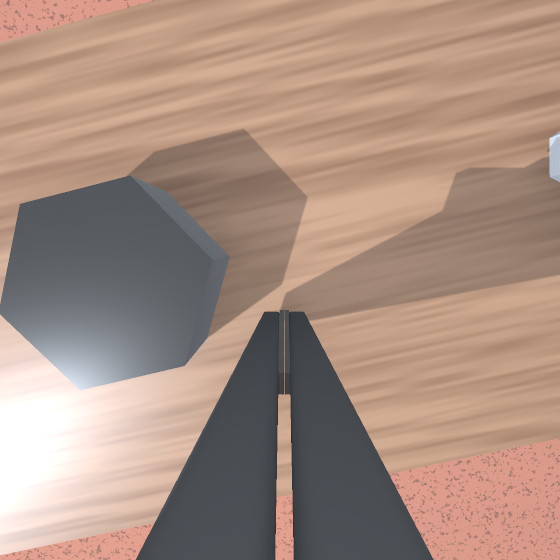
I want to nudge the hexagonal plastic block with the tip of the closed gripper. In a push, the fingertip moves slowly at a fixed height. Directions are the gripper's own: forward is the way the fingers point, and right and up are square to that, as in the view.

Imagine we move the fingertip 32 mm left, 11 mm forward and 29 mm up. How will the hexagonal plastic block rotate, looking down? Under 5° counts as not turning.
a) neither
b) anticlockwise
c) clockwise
b
